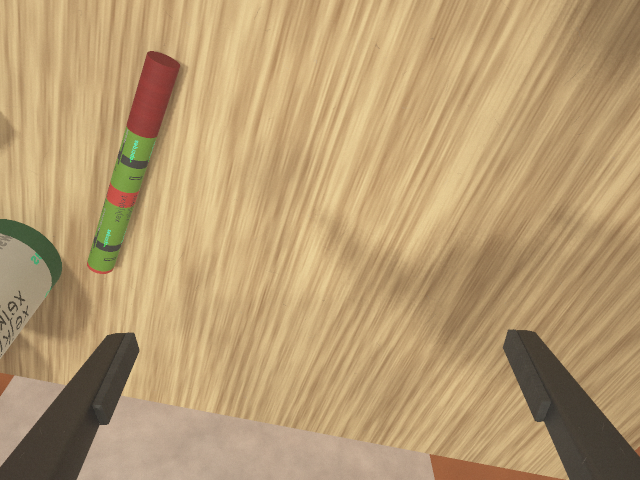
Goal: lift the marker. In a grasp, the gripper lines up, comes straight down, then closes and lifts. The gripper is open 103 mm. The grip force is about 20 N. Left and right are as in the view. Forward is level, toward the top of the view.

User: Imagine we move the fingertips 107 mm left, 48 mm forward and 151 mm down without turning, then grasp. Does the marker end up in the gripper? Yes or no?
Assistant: No

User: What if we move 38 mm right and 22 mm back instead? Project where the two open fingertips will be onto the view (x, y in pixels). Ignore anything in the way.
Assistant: (276, 392) and (612, 389)

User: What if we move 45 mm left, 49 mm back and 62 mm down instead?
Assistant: (103, 320) and (335, 318)
